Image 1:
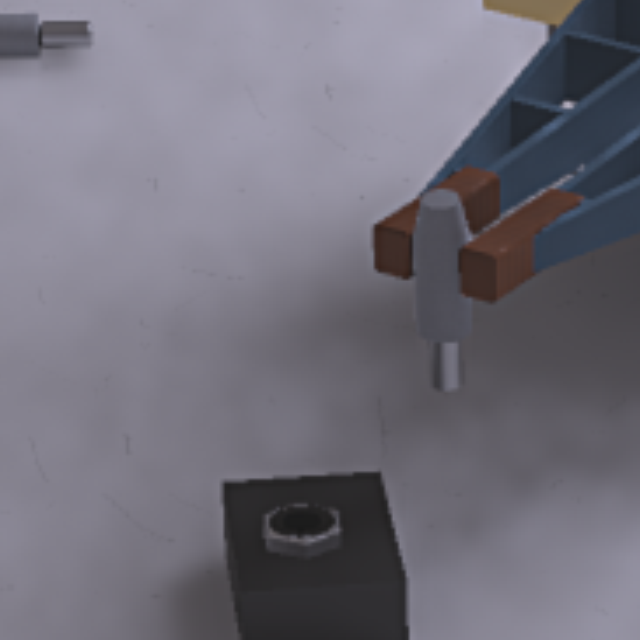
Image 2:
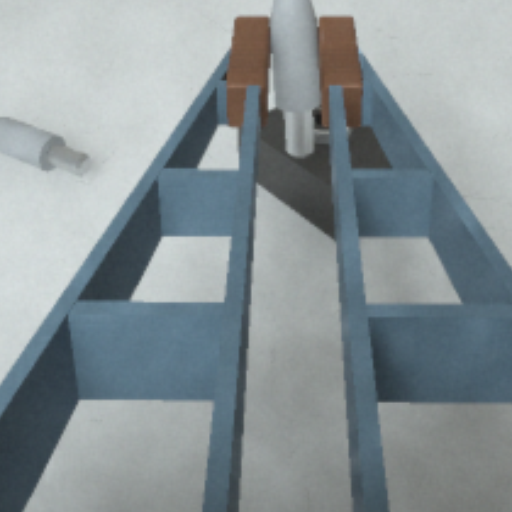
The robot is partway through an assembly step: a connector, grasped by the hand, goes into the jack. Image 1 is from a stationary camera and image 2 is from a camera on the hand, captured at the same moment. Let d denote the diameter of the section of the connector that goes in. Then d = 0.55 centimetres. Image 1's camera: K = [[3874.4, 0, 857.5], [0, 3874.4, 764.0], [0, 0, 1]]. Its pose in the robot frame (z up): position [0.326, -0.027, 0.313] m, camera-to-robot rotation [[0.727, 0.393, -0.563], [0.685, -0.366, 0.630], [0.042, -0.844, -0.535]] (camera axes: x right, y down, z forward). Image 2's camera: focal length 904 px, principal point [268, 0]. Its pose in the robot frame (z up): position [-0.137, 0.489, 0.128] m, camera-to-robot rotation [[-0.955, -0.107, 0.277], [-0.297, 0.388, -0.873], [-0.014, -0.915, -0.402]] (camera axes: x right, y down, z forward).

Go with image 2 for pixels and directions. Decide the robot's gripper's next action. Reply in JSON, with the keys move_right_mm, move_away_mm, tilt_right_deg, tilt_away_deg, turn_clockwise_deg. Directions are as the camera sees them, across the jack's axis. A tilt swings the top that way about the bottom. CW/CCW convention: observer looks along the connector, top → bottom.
{"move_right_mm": 5.5, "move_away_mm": 32.2, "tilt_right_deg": 3, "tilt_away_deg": -6, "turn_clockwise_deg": 0}
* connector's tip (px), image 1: [446, 386]
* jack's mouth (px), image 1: [302, 521]
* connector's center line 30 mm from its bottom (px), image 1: [441, 224]
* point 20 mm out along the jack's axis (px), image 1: [297, 407]
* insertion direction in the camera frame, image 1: [-0.04, 0.84, 0.53]
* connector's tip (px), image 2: [300, 153]
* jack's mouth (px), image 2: [326, 119]
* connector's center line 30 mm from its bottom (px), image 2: [292, 9]
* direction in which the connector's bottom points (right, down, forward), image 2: [0.06, 0.95, 0.31]
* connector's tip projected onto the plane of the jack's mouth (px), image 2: [300, 201]
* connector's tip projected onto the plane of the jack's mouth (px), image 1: [447, 450]

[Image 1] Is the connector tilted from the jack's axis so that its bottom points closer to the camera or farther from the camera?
farther

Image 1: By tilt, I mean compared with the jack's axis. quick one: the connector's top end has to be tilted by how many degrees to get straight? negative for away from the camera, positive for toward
-6.2°

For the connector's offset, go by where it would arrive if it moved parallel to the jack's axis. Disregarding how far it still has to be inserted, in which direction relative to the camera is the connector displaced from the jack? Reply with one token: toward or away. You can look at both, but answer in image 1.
away
